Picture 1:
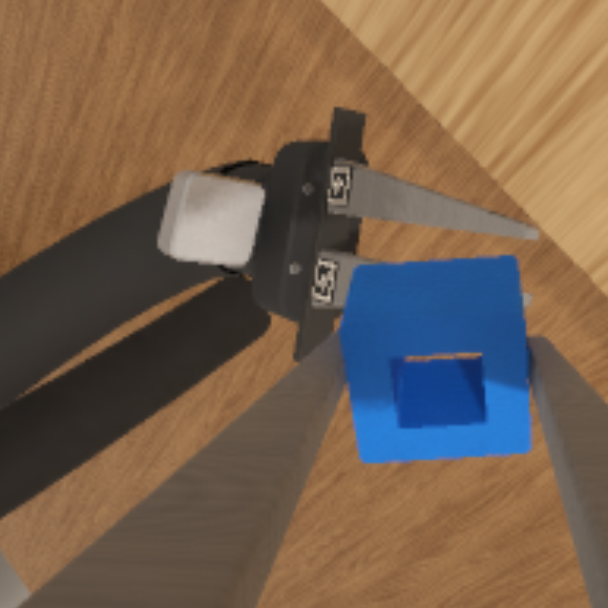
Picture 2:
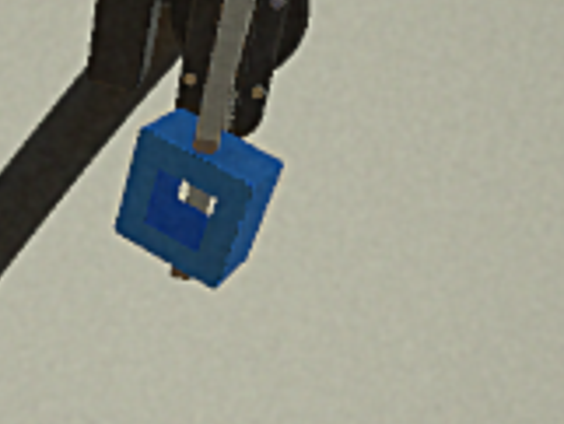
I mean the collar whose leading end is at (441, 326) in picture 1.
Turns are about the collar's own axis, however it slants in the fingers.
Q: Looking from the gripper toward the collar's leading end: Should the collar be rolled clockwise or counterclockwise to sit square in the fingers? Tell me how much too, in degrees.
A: clockwise, 6.7°
